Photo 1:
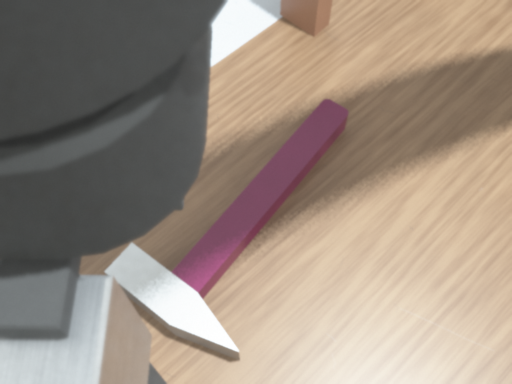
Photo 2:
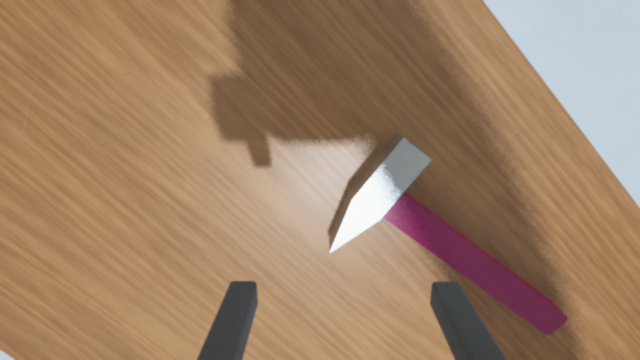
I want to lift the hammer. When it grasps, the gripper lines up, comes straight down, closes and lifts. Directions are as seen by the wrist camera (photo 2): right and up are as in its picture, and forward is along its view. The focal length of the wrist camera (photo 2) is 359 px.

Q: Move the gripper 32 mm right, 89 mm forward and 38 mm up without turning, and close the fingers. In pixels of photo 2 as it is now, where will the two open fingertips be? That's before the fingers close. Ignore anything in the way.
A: (329, 193) and (438, 193)

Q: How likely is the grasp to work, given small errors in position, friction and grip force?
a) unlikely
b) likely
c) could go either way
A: b
